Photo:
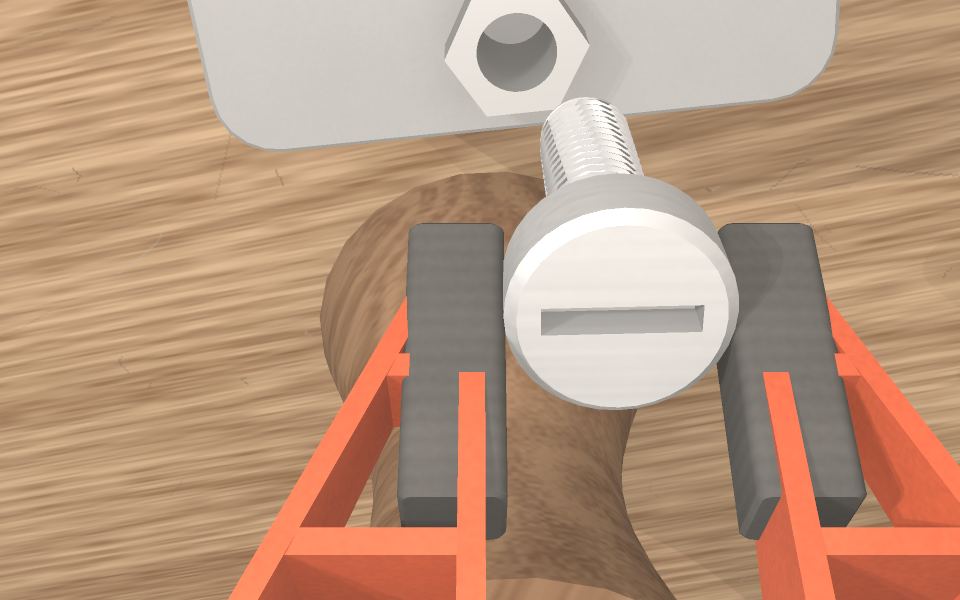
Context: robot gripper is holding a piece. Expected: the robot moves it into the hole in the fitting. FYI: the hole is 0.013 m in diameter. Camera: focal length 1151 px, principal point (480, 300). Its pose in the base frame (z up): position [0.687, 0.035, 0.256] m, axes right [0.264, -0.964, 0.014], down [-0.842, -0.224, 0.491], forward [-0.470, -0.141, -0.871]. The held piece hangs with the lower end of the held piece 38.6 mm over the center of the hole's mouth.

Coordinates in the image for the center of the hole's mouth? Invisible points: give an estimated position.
(516, 53)

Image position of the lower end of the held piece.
(584, 137)

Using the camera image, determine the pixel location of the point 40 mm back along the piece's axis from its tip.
(615, 286)

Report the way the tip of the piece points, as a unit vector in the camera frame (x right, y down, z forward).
[0.00, -0.50, 0.87]

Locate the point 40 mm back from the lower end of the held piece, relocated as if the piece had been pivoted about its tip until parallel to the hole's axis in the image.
(620, 282)

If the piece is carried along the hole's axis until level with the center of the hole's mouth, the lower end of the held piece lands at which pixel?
(561, 48)

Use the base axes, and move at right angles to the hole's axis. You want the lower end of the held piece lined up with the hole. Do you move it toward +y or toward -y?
+y

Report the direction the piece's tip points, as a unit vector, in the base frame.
[0.01, -0.01, -1.00]

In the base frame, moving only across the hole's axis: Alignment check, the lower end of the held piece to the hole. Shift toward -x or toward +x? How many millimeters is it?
-x, 3 mm

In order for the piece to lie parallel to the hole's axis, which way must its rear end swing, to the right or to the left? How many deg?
Right, 0.9°

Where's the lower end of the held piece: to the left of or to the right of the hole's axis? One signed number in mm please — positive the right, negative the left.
+7

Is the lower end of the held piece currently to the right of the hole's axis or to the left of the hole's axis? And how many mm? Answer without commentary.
Right, 7 mm

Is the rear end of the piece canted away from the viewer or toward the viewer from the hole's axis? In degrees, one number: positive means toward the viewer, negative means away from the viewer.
-0.4

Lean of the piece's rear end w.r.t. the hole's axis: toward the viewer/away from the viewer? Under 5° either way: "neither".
neither

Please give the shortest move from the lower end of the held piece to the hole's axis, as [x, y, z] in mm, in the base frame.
[-2.6, 6.8, 0.0]
